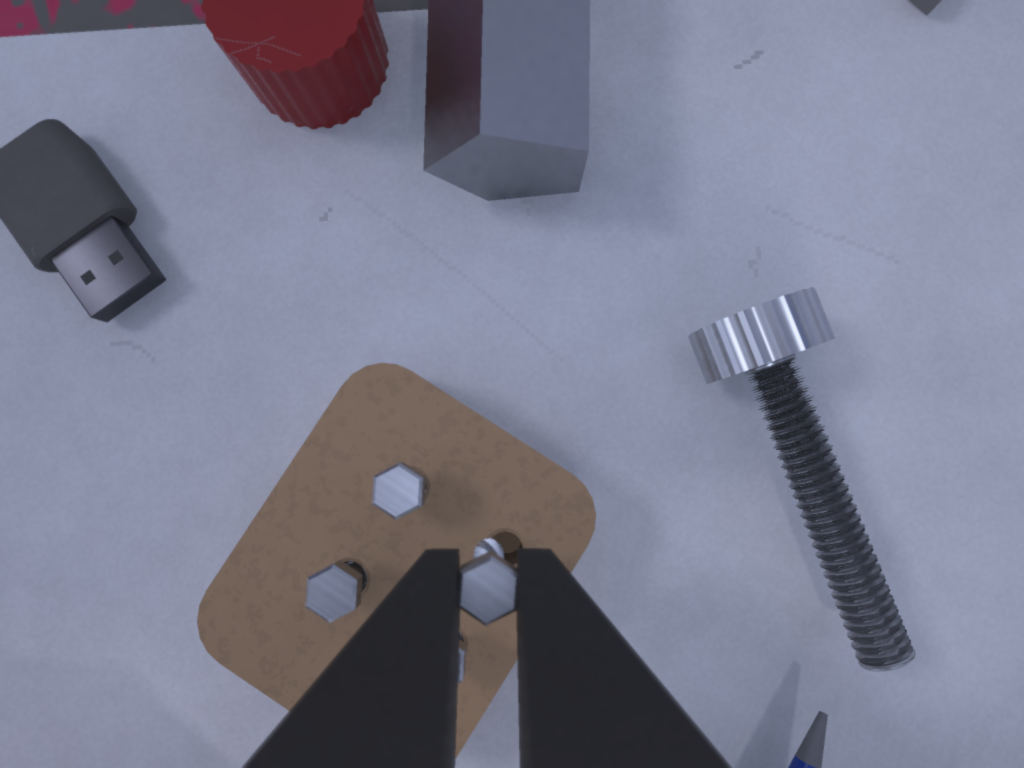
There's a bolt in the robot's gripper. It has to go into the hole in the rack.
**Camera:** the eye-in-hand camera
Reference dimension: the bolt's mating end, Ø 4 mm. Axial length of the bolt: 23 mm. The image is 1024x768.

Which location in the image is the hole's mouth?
[505, 550]
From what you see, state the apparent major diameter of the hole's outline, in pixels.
36 px
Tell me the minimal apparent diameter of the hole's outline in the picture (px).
35 px
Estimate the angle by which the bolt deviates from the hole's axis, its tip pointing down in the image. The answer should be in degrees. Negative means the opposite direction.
-1
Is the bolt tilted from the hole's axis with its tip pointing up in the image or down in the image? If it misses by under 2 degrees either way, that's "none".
none
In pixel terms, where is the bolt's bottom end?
[488, 552]
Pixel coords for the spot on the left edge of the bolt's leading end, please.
[474, 552]
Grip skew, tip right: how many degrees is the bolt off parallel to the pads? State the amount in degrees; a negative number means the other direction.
0
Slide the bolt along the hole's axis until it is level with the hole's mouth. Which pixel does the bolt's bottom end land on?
[489, 550]
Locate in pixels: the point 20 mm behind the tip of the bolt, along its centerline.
[488, 585]
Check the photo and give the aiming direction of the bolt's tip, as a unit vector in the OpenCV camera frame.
[-0.03, 0.07, 1.00]
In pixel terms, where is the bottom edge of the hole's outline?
[505, 568]
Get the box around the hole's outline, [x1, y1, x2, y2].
[487, 532, 522, 567]
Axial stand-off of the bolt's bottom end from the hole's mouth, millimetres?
Can't tell exactly from nearly end-on: roughly 0 to 10 mm. A look from the side would help.
